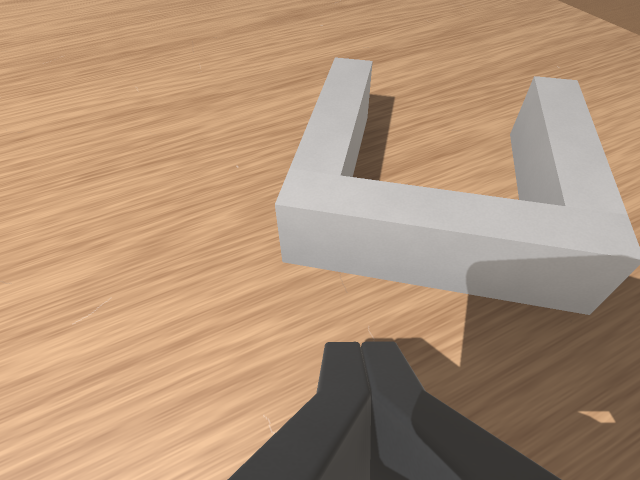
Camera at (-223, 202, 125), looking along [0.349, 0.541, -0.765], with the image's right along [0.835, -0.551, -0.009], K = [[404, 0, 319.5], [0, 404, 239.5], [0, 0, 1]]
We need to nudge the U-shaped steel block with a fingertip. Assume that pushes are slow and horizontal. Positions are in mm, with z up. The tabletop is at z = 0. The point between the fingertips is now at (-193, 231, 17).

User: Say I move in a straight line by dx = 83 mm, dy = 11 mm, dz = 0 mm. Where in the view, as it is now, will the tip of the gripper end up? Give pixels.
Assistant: (529, 229)

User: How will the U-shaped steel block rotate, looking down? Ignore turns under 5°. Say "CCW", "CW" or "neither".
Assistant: CCW
